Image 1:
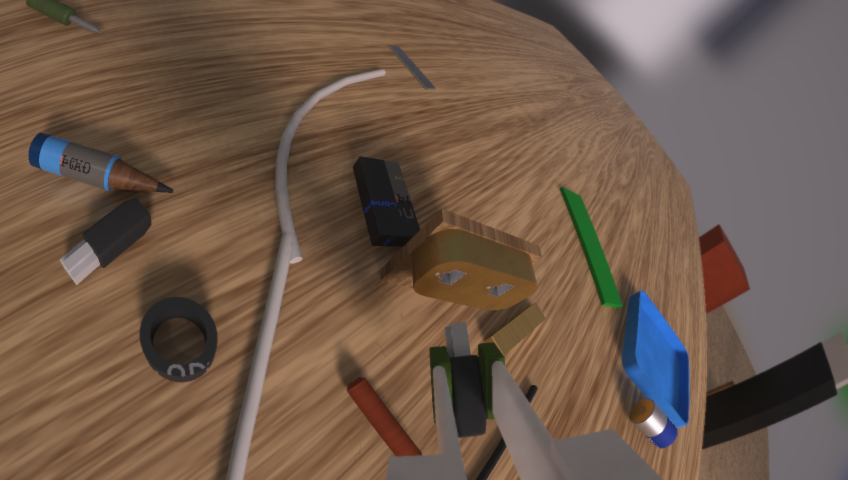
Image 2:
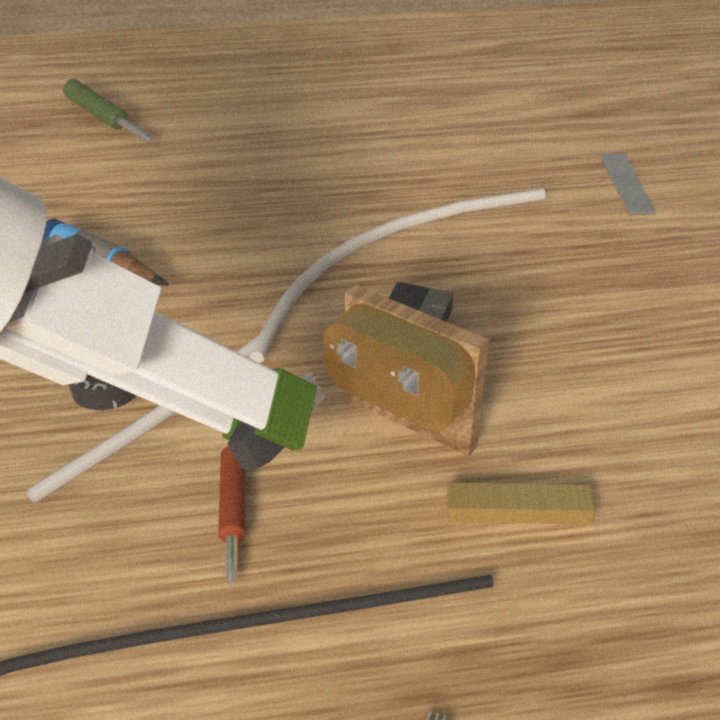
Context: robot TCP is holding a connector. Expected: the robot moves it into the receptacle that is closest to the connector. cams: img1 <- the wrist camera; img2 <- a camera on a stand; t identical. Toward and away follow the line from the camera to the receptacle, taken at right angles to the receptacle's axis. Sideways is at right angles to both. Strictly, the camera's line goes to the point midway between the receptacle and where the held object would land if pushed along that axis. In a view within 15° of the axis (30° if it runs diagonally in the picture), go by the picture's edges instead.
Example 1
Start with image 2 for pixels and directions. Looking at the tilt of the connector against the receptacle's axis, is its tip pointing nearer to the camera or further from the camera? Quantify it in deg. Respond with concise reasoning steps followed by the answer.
Tip at (313,385)
30 mm back along its center line: (269,429)
If it were straight, that would be at (267,428)
The difference has a component of 1.0 px nearer to the camera
At about 1.43 px/mm, that's 1.0 / 1.43 = 0.7 mm
Its rear end leans asin(0.7 / 30) = 1° that way, so its tip points further from the camera
=> 1 degree further
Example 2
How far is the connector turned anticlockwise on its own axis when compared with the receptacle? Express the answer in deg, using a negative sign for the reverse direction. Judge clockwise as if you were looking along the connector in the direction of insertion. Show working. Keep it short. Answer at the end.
Across its tip, its midline runs from (306,374) to (320,397)
Matched to the receptacle, that would run from (313,375) to (313,396)
So it's rolled about 33° anticlockwise
=> +33
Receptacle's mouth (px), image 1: (452,277)
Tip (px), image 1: (457,327)
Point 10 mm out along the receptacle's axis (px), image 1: (454,296)
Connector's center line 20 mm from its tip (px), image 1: (463,372)
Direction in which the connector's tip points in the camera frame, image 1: [-0.09, -0.83, 0.55]
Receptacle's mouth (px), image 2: (348,353)
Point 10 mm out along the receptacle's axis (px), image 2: (334,366)
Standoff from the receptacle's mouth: 24.9 mm
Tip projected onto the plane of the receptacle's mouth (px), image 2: (348,353)
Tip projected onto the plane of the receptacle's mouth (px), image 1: (452,277)
